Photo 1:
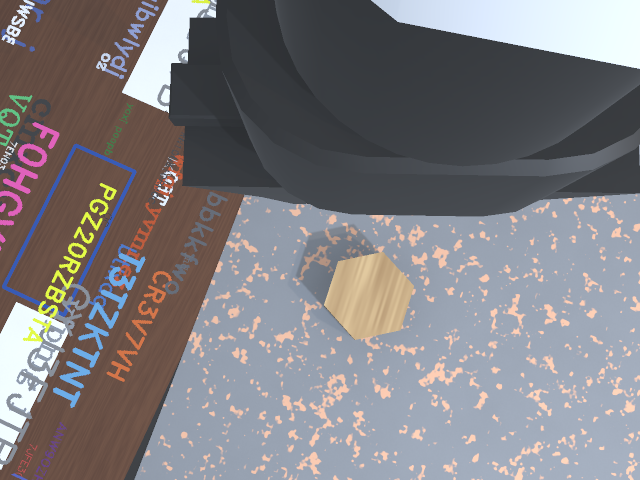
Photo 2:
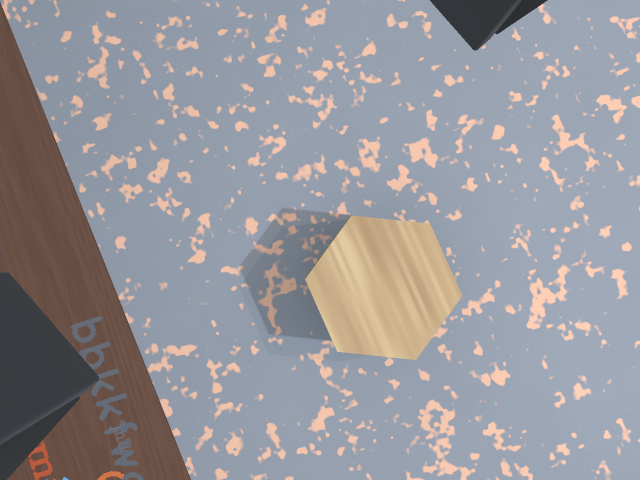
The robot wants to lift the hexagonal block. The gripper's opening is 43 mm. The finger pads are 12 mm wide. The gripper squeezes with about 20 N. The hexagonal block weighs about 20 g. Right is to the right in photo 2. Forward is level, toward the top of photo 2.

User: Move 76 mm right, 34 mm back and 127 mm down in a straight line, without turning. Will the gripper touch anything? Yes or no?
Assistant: No
